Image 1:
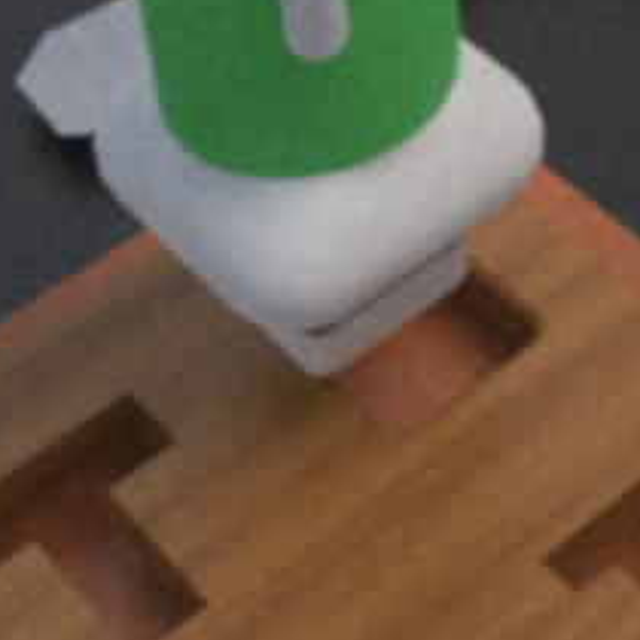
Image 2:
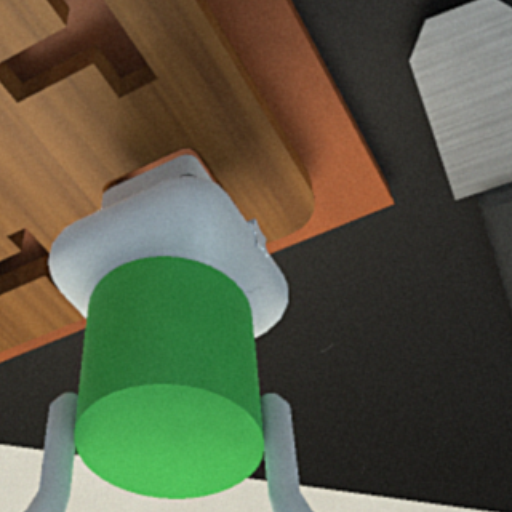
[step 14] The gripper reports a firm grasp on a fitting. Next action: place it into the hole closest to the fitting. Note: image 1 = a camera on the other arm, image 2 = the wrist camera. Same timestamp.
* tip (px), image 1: (335, 274)
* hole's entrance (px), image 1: (408, 323)
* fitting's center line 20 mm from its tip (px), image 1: (320, 153)
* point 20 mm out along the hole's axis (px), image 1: (398, 208)
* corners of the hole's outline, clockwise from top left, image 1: (271, 319), (418, 219), (546, 326), (396, 437)
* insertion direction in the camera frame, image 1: [0.06, 0.76, 0.64]
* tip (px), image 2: (171, 206)
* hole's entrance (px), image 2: (171, 202)
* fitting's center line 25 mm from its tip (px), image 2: (171, 289)
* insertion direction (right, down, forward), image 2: [-0.01, -0.66, 0.75]
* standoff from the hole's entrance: 10.7 mm
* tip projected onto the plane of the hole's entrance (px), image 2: (171, 175)
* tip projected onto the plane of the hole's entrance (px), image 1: (342, 334)
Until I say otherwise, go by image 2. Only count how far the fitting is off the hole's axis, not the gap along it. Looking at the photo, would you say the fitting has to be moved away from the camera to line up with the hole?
Yes
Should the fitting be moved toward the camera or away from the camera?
away from the camera
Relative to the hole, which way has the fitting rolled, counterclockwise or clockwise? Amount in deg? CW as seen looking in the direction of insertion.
0°
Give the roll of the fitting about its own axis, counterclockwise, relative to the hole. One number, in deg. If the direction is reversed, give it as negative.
0
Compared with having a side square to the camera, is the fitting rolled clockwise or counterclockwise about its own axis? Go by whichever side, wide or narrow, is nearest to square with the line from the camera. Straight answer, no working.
counterclockwise
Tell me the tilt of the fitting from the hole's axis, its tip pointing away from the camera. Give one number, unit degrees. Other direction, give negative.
0
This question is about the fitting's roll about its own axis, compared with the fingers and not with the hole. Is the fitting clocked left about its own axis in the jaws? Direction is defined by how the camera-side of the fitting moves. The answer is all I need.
yes
